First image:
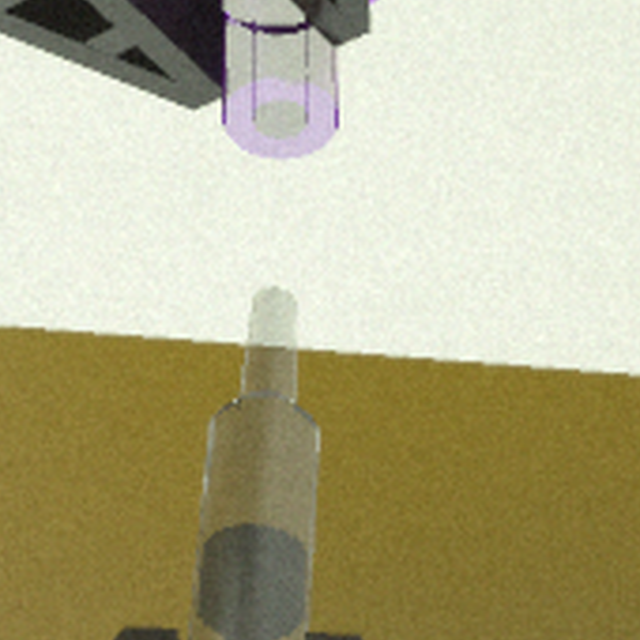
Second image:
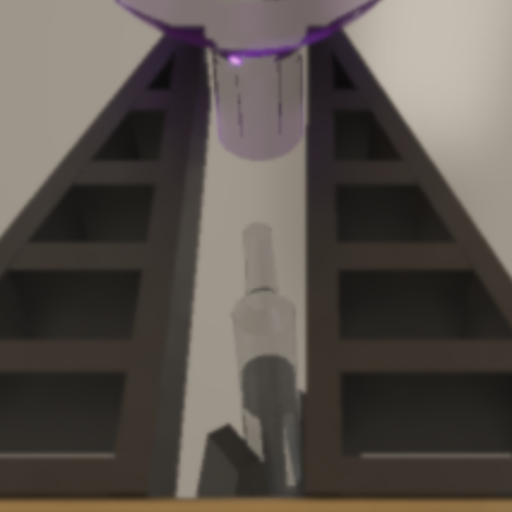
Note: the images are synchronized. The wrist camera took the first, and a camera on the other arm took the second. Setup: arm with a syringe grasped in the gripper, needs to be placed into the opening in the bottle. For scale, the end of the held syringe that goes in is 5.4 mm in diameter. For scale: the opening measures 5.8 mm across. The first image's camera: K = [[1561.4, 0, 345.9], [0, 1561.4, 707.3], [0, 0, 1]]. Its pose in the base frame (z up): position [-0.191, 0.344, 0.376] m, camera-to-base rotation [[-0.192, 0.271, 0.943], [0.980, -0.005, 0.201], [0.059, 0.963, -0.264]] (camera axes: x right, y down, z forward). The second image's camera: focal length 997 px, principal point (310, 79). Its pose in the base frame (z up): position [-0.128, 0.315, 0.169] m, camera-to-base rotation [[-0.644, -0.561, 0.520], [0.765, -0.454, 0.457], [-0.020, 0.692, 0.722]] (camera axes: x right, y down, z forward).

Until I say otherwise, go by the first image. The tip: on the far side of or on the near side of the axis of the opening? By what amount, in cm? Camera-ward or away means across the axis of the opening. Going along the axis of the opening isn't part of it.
far side, 0.09 cm
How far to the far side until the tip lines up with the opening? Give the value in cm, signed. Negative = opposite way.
-0.09
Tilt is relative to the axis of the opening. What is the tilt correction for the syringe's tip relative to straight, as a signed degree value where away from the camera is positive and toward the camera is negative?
-10°
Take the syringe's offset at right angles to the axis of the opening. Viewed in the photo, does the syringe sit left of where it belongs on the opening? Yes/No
Yes
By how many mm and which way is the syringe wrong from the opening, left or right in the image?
0.9 mm left
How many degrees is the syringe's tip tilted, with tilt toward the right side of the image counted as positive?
4°
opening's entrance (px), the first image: (280, 119)
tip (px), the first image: (274, 302)
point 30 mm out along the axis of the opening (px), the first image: (285, 369)
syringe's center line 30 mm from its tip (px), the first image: (255, 548)
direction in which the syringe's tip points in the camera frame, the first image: [0.03, -0.86, 0.51]
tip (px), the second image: (257, 230)
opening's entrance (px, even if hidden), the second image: (260, 130)
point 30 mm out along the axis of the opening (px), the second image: (266, 266)
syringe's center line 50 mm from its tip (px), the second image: (273, 450)
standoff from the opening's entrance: 2.17 cm
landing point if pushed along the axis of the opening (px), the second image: (252, 128)
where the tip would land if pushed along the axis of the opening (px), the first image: (272, 125)
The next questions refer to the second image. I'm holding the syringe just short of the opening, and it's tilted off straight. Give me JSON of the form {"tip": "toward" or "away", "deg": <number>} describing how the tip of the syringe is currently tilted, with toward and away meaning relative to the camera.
{"tip": "away", "deg": 11}
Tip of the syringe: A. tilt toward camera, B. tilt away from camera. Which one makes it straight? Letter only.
A
